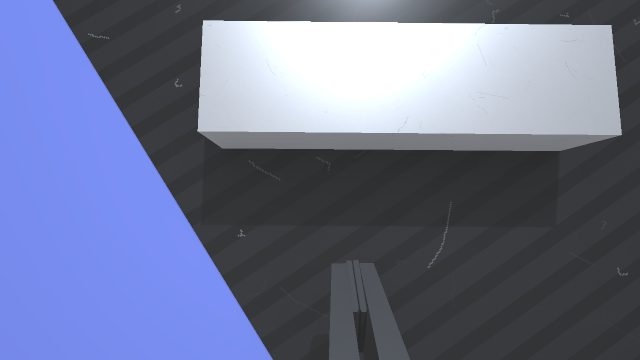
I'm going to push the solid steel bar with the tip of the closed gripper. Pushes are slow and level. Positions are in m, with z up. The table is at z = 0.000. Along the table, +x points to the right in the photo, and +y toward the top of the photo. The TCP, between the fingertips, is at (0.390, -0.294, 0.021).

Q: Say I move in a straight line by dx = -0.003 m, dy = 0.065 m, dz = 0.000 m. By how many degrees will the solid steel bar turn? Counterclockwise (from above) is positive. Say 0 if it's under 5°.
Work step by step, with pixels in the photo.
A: The push goes from (350, 279) to (339, 70).
In the photo, it goes mostly up.
The center of mass is at (399, 92). Projected to the push's height, it's at (405, 82).
The push's line passes left of the center of mass.
Pushing up, left of the center of mass, turns it clockwise.
Answer: -22
